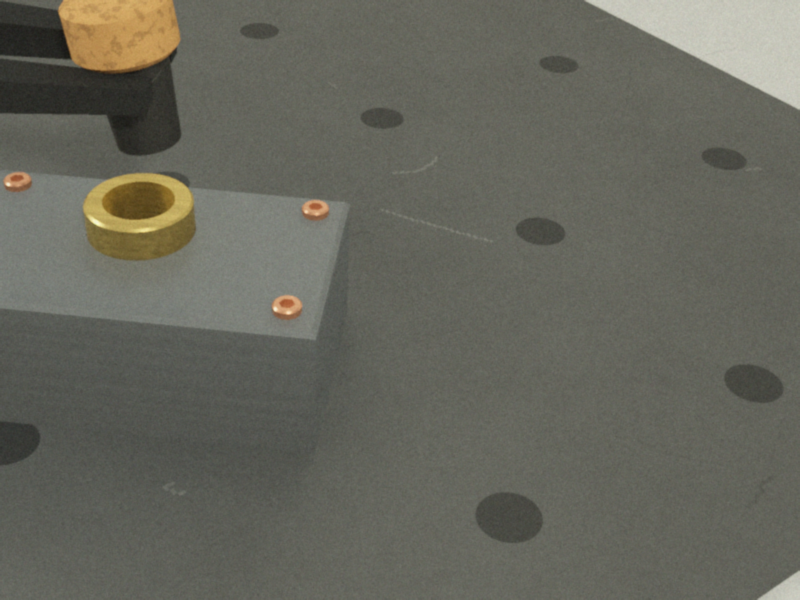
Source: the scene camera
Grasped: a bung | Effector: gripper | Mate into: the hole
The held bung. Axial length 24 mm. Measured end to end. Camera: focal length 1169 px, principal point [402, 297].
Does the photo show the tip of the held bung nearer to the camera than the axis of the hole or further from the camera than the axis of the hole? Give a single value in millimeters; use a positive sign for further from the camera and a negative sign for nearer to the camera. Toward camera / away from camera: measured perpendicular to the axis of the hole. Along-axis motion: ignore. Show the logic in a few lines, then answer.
Tip at [149, 139], hole at [138, 200]
Gap along the axis ≈ 14.1 mm
Pushed straight in, it lands at [156, 213]
Its miss has a component of 14.5 px nearer to the camera
Scale that way ≈ 3.18 px/mm
Offset = 14.5 / 3.18 = 4.6 mm
So: -4.6
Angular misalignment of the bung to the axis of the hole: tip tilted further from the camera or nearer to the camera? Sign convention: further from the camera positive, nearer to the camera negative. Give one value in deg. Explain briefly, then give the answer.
If it were straight, the bung would be seen about 61° from end-on
It's seen about 63° from end-on
Its tail end leans 63 - 61 = 2° further from the camera, so its tip points nearer to the camera
So: -2
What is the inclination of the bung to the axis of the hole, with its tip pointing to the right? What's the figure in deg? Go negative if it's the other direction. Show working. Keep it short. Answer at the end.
Tip at [149, 139]
20 mm back along its center line: [120, 22]
If it were straight, that would be at [138, 22]
The difference has a component of 18.3 px to the left
At about 6.81 px/mm, that's 18.3 / 6.81 = 2.7 mm
Its tail end leans asin(2.7 / 20) = 8° that way, so its tip points to the right
So: 8
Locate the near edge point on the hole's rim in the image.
[140, 219]
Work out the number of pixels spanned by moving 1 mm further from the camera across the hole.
3.1
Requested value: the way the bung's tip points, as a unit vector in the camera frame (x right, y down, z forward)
[0.09, 0.80, 0.60]
